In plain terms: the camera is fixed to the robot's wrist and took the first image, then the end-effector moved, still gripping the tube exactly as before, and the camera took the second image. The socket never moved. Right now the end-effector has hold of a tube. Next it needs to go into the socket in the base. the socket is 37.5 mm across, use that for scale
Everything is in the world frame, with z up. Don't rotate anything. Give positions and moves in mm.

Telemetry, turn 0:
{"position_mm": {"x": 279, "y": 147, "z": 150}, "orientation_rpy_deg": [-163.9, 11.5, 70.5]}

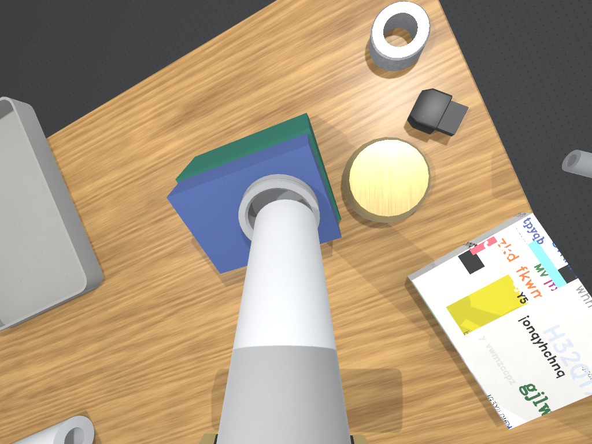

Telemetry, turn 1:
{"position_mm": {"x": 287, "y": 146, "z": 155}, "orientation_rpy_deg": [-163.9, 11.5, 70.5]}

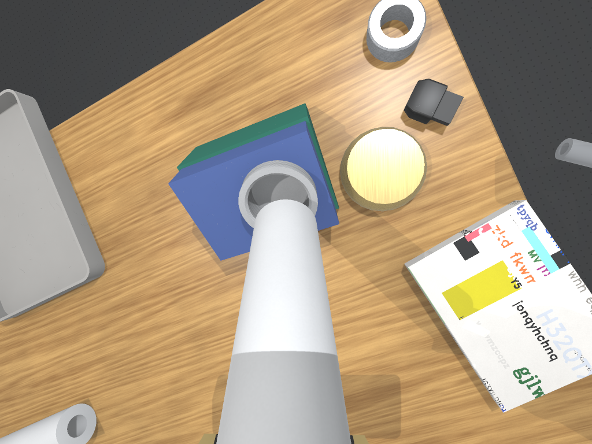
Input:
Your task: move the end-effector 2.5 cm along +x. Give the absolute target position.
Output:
{"x": 312, "y": 146, "z": 155}
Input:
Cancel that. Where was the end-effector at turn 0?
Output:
{"x": 279, "y": 147, "z": 150}
